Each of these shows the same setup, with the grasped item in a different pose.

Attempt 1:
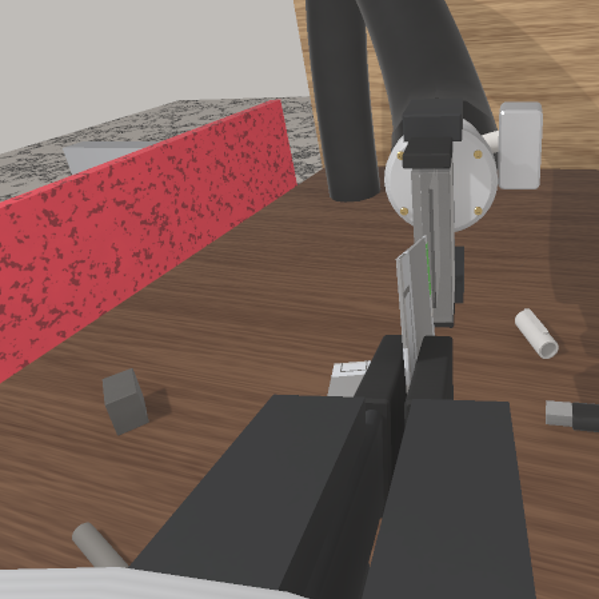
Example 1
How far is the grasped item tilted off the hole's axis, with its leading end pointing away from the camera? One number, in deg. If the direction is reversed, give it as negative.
21

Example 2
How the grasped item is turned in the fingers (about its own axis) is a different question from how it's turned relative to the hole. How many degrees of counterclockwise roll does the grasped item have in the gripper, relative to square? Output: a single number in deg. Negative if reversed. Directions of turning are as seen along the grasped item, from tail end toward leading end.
4

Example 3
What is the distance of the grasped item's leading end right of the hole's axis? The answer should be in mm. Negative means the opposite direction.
3
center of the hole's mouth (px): (432, 251)
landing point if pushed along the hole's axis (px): (439, 256)

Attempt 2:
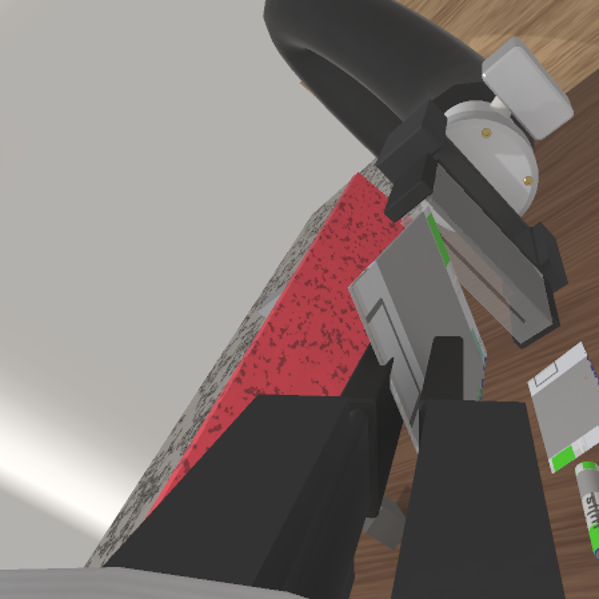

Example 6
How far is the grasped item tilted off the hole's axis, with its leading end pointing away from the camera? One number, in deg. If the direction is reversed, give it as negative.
15

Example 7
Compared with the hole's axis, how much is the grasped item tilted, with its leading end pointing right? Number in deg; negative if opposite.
5

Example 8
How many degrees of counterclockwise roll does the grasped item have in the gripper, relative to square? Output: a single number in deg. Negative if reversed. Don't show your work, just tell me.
21

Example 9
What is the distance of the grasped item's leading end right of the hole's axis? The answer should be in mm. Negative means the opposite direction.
-8
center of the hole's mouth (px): (479, 275)
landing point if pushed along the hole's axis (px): (458, 255)

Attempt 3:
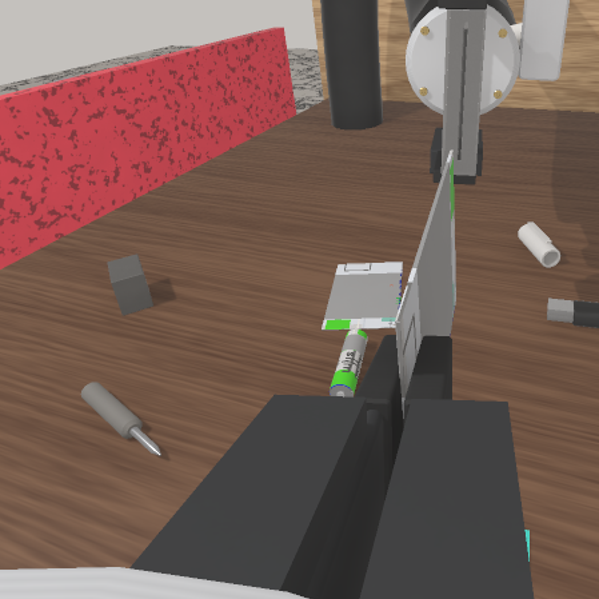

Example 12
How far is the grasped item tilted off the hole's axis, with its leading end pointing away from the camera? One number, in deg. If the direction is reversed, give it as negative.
-1

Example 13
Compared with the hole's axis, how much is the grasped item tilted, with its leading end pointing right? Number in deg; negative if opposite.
4

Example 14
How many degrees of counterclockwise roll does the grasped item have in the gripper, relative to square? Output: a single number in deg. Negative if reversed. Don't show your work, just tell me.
0
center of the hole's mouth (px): (462, 98)
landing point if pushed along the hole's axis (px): (458, 162)

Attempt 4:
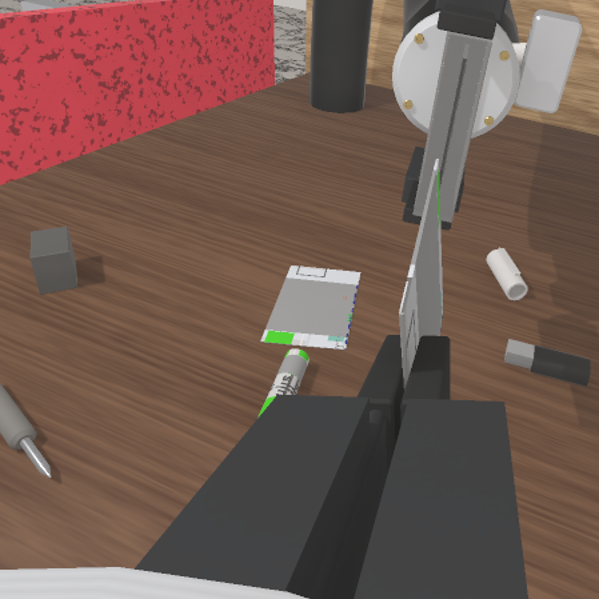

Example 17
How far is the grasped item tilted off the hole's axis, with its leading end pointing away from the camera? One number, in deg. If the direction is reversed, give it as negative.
3

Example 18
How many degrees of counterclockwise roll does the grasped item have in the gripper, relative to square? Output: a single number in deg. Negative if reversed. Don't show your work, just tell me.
0
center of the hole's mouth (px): (449, 135)
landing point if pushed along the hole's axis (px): (445, 199)

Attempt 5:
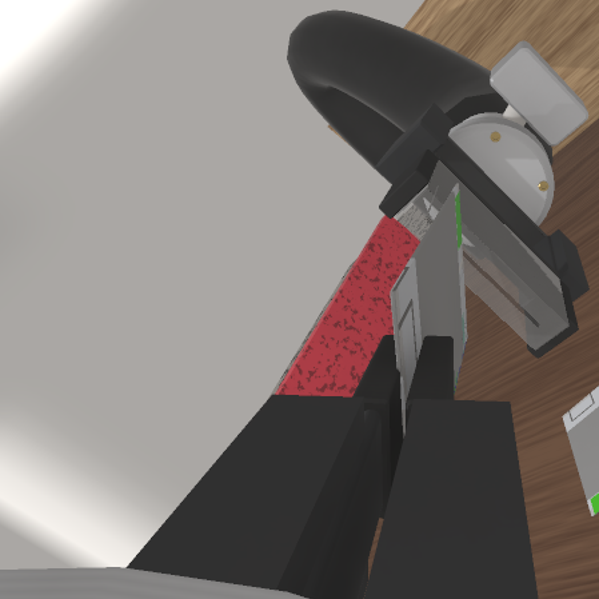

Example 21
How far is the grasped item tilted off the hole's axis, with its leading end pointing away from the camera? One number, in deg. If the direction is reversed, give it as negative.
5

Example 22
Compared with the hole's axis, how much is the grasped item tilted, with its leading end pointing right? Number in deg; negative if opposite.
3

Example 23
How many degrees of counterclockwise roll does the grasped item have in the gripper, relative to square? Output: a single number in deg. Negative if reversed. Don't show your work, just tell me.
3

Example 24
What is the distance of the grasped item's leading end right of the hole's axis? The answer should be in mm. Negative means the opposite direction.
-7
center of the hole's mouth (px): (483, 273)
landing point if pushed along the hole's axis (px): (462, 259)

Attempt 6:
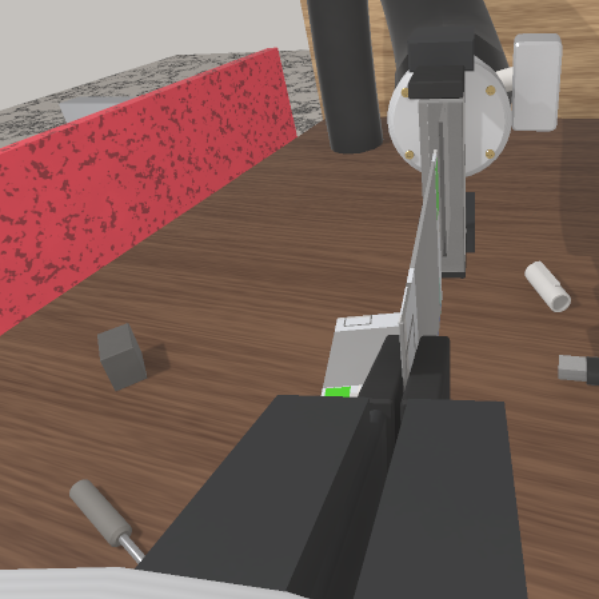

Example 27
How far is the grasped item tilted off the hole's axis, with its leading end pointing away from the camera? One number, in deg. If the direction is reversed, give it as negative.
0

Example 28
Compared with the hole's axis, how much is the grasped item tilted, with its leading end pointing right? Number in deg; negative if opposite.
0

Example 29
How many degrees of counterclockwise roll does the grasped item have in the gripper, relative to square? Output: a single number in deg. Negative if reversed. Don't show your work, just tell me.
0

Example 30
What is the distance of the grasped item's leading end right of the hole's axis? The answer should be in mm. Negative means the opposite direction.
0
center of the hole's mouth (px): (442, 193)
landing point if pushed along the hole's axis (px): (442, 193)

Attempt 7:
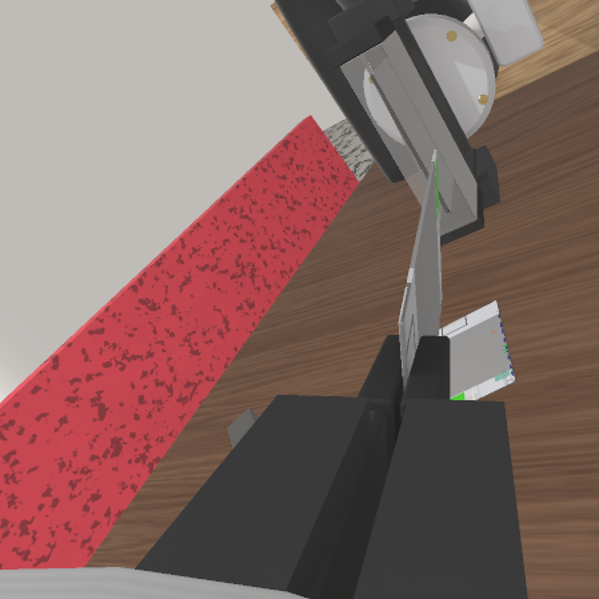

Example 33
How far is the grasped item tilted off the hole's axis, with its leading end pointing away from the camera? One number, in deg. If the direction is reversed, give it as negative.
0

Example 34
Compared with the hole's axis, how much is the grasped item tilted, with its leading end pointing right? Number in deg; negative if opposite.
0

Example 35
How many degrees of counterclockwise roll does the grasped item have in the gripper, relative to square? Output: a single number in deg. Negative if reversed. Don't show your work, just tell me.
0

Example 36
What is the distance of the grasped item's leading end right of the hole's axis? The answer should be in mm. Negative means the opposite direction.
14
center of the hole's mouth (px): (412, 148)
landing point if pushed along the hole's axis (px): (441, 205)
